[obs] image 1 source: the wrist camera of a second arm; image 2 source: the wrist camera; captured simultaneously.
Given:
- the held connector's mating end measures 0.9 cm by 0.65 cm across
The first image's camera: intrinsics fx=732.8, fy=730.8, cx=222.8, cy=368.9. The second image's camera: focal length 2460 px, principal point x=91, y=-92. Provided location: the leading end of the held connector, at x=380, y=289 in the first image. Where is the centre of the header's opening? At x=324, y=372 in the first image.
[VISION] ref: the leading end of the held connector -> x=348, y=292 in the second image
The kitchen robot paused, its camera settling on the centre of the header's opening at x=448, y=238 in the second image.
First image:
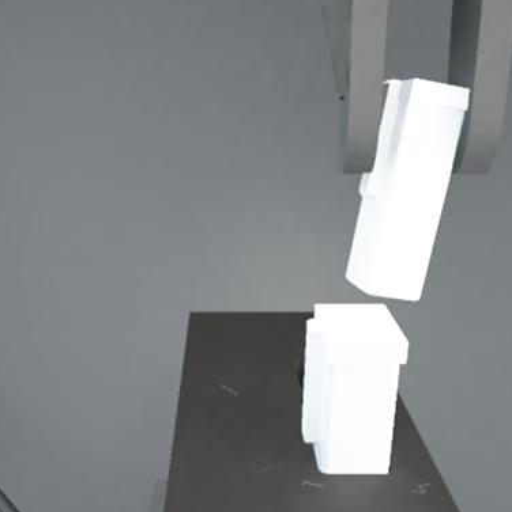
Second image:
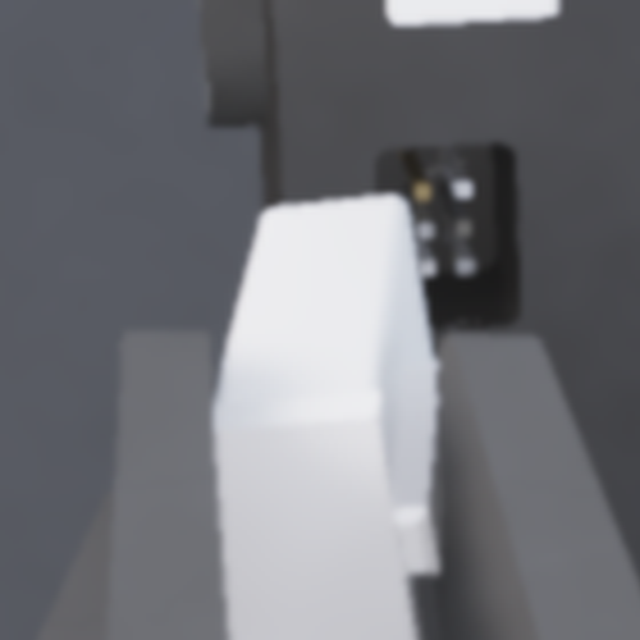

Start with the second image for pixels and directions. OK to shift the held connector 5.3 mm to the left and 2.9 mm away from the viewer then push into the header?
No. That move goes the wrong way. Swing the held connector's rear end 10 degrees to the right and 3 degrees toward the viewer, pivoting on its tip. Turn it 6 degrees clockwise, as seen from its rear end. Move the held connector 5.3 mm to the right and 2.9 mm away from the viewer. Then push it straight in.
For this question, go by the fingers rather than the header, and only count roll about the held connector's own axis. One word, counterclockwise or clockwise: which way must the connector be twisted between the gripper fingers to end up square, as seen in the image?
clockwise
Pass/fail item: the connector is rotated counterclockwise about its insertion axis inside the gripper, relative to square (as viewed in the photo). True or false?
True
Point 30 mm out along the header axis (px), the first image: x=339, y=125
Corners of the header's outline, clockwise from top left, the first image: x=293, y=358, x=346, y=358, x=358, y=388, x=300, y=388
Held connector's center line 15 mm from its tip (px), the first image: x=410, y=160
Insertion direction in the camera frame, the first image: [0.00, 0.92, 0.40]
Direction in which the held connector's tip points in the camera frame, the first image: [-0.16, 0.94, 0.30]
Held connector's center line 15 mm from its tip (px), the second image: x=321, y=451
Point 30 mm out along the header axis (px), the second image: x=546, y=476
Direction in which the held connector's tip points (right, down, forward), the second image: [0.17, -0.27, 0.95]
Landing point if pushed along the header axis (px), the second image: x=329, y=219
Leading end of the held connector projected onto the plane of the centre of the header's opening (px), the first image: x=372, y=377
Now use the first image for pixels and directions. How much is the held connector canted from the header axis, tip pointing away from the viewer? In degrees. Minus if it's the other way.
-7
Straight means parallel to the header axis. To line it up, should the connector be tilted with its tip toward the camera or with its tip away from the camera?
Tilt it 7° with its tip away from the camera.
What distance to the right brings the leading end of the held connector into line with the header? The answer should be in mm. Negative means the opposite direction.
-6.0
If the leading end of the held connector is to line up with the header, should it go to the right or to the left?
Left
